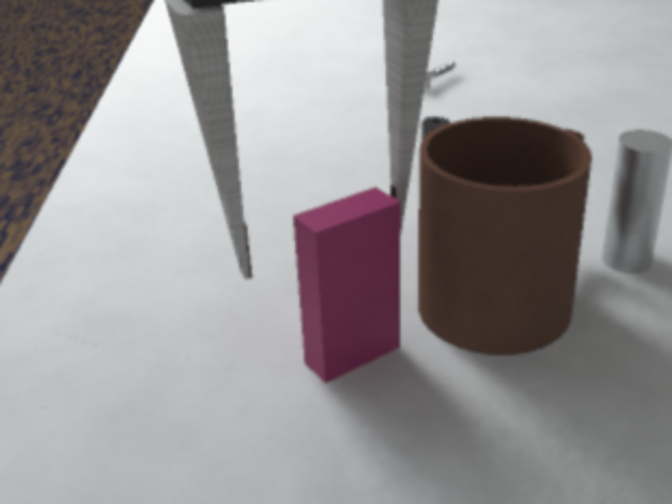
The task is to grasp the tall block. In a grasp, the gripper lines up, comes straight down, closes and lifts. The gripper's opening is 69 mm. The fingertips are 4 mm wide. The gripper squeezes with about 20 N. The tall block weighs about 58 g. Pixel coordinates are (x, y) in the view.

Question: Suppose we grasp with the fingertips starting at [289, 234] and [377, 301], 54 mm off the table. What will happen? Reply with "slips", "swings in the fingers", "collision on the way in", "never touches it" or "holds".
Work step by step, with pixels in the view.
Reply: Way in: clear.
The fingers overlap it by 27 mm from their tips.
Width at the pads: 18 mm
Once gripped, the pads press on it head-on.
Weight: about 58 g
Center of mass: [350, 286], 9 mm horizontally from the middle of where it's gripped
The pads can hold that.
Answer: holds
